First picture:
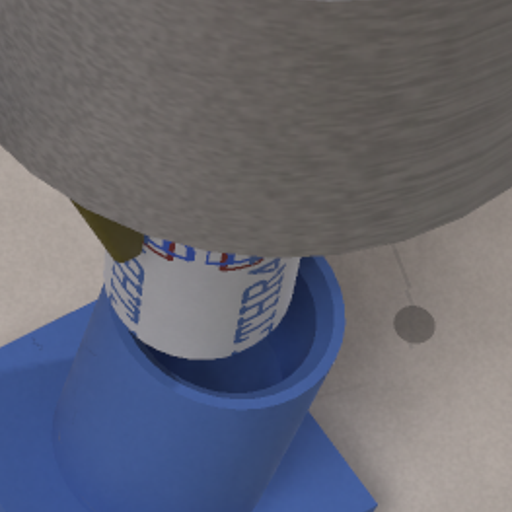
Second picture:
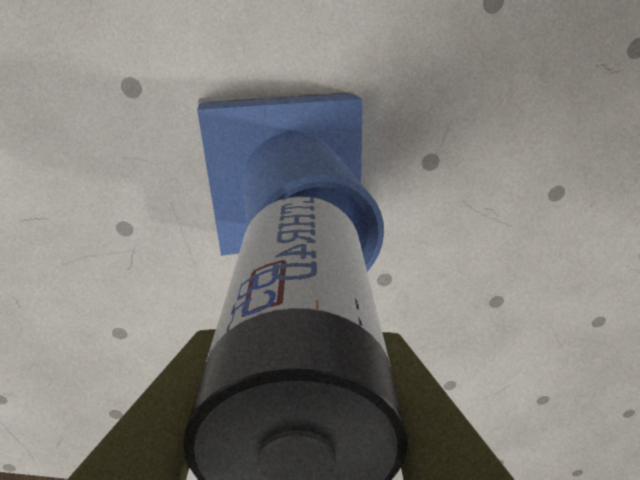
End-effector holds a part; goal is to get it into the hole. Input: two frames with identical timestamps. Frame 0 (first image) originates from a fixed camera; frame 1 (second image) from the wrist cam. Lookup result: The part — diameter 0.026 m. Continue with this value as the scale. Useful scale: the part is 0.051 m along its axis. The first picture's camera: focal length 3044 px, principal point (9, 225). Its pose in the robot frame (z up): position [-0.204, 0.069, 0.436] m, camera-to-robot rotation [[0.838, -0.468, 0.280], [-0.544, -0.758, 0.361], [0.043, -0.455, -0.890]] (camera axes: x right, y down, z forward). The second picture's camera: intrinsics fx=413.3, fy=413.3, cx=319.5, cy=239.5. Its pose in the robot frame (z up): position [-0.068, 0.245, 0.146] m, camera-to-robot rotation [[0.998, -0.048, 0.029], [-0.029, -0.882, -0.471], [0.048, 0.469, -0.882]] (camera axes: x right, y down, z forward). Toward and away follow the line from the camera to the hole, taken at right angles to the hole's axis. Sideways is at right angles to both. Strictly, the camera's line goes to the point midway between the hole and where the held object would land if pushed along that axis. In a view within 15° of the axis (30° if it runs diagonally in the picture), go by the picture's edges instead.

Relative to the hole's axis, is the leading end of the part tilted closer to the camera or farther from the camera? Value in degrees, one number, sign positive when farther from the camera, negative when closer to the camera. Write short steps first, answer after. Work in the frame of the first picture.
If it were straight, the part would be seen about 34° from end-on
It's seen about 27° from end-on
Its tail end leans 34 - 27 = 7° closer to the camera, so its leading end points farther from the camera
Answer: 7
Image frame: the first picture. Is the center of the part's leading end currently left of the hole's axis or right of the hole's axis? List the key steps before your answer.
Leading end at (198, 274), hole at (227, 301)
Gap along the axis ≈ 8.0 mm
Pushed straight in, it lands at (185, 303)
Its miss has a component of 37.0 px left
Scale that way ≈ 7.24 px/mm
Offset = 37.0 / 7.24 = 5.1 mm
Answer: Left
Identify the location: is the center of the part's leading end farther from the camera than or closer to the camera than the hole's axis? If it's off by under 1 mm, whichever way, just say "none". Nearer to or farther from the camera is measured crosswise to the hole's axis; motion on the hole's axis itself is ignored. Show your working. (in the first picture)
The first picture: leading end at (198, 274), hole at (227, 301)
The second picture: leading end at (301, 250), hole at (318, 241)
Let g be the gap along the axis, d the offset away from the first picture's camera, and s the offset to the right in the first picture
s ≈ -5.1 mm
In the first picture it looks 1.8 mm out along the axis: 0.55 g + 0.84 d + 0.01 s = 1.8
In the second picture it looks 0.4 mm out along the axis: 0.5 g - 0.23 d + 0.84 s = 0.4
Solving: g = 8.0 mm, d = -3.0 mm
Answer: Closer
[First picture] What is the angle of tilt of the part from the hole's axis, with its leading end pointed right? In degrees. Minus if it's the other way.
6
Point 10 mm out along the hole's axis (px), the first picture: (244, 265)
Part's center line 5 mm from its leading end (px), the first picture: (201, 257)
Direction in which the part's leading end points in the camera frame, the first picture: [-0.02, 0.46, 0.89]
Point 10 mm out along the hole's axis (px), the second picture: (327, 261)
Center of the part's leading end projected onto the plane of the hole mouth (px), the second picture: (296, 234)
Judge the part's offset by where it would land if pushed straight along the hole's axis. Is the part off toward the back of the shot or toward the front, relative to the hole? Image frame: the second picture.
Toward the front
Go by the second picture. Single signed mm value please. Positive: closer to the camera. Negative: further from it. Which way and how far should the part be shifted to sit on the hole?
-3.9
